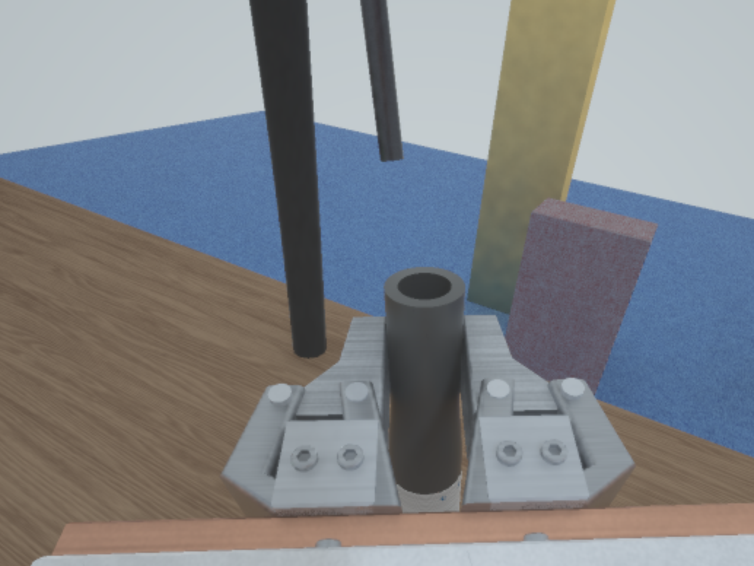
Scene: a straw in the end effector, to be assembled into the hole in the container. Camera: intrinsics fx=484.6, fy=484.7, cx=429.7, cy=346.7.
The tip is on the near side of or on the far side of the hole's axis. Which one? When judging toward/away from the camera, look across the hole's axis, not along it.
far side

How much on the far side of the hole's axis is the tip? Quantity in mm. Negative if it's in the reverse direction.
5

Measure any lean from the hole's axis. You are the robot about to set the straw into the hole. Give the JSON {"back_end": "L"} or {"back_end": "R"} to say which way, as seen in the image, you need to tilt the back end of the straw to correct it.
{"back_end": "R"}

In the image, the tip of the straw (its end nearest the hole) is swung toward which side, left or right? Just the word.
right

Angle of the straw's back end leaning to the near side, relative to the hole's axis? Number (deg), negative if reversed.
-10.0
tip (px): [392, 159]
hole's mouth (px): [424, 285]
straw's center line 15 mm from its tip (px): [381, 73]
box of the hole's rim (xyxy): [397, 272, 451, 299]
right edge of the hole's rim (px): [451, 285]
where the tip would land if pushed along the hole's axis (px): [397, 276]
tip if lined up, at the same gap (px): [424, 166]
